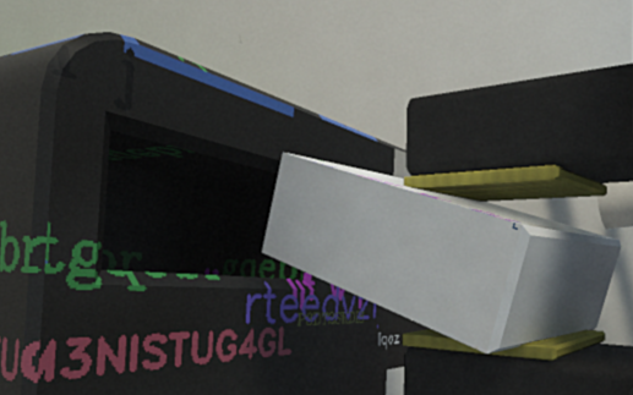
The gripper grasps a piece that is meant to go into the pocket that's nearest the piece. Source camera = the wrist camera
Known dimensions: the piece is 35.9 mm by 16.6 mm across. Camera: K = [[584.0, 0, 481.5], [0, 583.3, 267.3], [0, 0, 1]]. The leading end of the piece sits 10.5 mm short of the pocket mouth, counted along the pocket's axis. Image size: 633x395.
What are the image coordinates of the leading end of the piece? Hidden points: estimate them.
(348,211)
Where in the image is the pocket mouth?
(231,217)
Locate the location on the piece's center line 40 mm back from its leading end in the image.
(530,275)
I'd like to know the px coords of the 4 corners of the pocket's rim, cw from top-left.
(119,128), (314,180), (310,279), (110,270)
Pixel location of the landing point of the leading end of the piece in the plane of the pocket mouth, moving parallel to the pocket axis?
(305,213)
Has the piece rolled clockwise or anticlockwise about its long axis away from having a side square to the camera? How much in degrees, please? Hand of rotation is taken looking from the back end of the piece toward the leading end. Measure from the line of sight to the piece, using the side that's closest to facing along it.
Anticlockwise, 9 deg
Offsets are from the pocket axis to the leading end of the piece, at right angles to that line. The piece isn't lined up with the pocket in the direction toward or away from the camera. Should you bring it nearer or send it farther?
Nearer
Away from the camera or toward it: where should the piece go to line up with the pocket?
Toward it
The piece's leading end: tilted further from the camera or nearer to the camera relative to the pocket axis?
Further
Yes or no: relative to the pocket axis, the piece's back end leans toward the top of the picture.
No
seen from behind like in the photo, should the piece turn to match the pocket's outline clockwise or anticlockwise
clockwise
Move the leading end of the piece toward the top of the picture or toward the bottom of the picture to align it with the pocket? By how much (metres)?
Down, 0.0004 m
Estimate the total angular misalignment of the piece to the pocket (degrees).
17 deg
